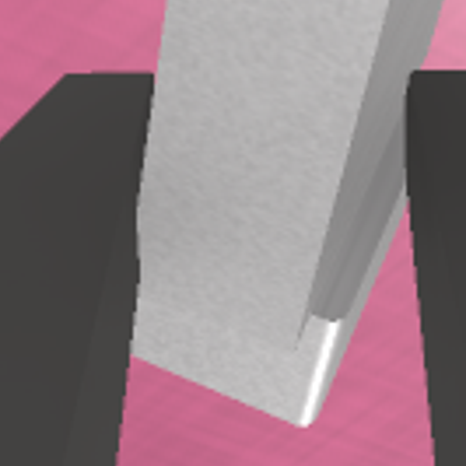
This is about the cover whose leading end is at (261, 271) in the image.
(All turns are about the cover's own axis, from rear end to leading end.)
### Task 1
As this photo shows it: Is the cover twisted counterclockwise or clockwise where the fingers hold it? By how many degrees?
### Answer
22° clockwise
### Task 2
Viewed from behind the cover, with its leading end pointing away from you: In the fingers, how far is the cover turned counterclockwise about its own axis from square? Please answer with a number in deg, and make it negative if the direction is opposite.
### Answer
-22
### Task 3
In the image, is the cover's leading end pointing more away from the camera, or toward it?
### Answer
away
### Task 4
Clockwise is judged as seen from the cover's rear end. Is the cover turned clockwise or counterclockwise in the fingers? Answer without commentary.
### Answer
clockwise
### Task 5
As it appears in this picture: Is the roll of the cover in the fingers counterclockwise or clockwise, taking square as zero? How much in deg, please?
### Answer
22° clockwise
